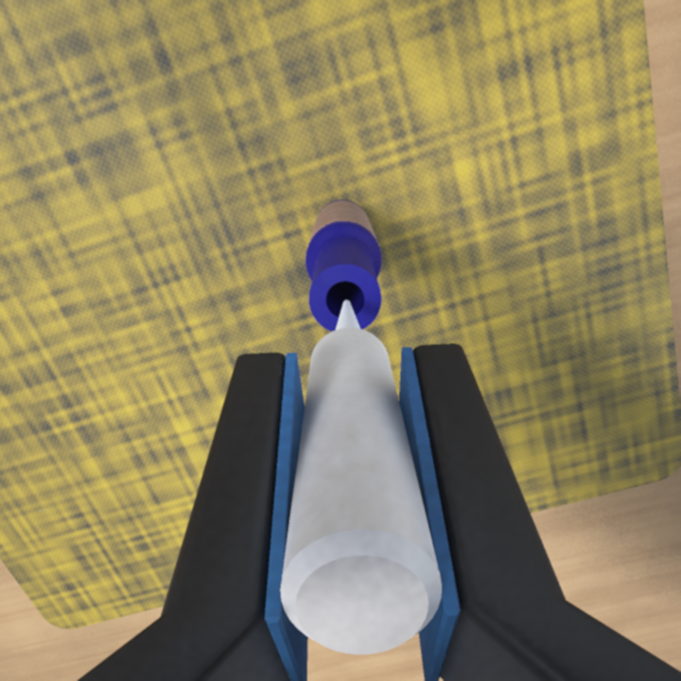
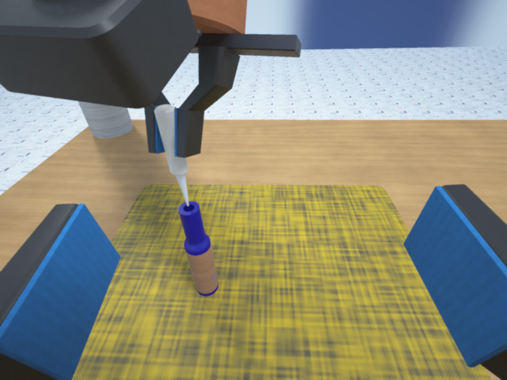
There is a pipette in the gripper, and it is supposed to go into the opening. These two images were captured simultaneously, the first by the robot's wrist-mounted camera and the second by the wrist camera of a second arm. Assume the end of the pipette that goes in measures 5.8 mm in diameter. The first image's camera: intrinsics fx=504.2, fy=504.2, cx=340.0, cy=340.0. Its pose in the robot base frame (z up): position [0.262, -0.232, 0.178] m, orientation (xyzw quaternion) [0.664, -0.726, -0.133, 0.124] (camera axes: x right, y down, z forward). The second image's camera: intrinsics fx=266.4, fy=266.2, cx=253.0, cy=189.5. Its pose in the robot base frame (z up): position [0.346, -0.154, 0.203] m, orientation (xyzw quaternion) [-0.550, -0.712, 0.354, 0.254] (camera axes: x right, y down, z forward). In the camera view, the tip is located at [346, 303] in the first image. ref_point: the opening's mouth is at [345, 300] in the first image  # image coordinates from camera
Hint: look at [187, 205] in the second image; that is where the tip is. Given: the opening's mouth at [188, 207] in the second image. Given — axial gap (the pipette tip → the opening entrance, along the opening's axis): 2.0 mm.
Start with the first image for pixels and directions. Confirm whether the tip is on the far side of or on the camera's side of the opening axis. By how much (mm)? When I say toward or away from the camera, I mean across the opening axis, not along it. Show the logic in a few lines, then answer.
The first image: tip at [346, 303], opening at [345, 300]
The second image: tip at [187, 205], opening at [188, 207]
Let g be the gap along the axis, d the offset away from the first image's camera, and s the offset to the right in the first image
s ≈ 0.3 mm
In the first image it looks 0.6 mm out along the axis: 0.28 g + 0.96 d = 0.6
In the second image it looks 1.6 mm out along the axis: 0.76 g + 0.51 d + 0.39 s = 1.6
Solving: g = 1.9 mm, d = 0.1 mm
So: 0.1 mm to the far side

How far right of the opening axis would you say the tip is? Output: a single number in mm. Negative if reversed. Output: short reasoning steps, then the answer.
Tip at [346, 303], opening at [345, 300]
Gap along the axis ≈ 2.0 mm
Pushed straight in, it lands at [346, 300]
Its miss has a component of 1.4 px right
Scale that way ≈ 5.47 px/mm
Offset = 1.4 / 5.47 = 0.3 mm
So: 0.3

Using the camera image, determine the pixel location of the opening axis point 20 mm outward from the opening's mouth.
[346, 338]

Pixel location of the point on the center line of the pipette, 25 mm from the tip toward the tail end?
[349, 357]

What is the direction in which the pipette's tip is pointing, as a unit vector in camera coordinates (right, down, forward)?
[0.00, -0.36, 0.93]

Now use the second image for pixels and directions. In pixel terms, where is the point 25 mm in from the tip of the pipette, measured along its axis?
[180, 173]

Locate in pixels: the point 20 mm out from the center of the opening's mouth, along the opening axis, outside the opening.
[182, 182]

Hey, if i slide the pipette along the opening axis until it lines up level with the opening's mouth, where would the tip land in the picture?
[188, 207]
